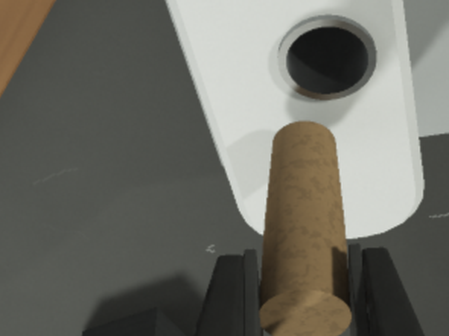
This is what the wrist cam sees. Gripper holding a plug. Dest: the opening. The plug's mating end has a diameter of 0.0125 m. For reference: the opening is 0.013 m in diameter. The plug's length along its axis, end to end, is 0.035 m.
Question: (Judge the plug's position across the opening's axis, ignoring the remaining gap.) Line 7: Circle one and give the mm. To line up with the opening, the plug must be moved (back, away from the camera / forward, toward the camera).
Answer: Forward, toward the camera, 14.2 mm

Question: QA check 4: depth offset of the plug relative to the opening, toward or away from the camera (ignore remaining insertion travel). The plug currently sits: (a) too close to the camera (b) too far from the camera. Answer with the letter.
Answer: b

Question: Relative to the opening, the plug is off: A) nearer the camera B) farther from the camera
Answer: B

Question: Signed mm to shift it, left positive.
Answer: -4.3 mm

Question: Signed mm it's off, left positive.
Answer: 4.3 mm

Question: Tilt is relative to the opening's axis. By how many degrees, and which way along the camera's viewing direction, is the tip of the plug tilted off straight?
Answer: 2° toward the camera

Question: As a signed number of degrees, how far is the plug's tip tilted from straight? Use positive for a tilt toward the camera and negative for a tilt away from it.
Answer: +2°

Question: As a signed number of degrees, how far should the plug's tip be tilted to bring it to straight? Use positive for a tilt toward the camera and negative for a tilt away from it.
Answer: -2°
